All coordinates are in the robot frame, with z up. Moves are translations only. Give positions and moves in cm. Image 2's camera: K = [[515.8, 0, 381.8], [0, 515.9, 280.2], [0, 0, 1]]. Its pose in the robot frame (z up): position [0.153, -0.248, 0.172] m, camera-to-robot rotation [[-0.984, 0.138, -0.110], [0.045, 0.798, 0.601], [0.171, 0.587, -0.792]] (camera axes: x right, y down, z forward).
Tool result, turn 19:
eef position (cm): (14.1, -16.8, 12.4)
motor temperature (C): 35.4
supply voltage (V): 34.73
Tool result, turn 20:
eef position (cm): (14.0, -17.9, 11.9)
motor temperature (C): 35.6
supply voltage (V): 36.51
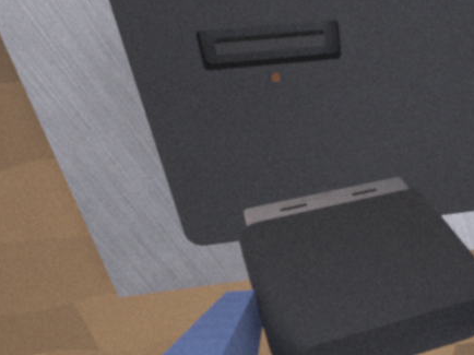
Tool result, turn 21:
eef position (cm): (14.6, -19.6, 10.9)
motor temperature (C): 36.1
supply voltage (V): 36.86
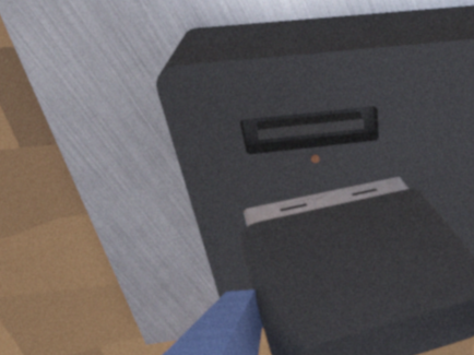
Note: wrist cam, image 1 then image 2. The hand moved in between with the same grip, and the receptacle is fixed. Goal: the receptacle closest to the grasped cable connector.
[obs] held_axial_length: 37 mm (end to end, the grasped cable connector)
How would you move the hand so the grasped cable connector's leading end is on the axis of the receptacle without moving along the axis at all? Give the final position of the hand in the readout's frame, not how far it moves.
(14.7, -20.1, 10.9)

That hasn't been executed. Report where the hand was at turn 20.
(14.0, -17.9, 11.9)
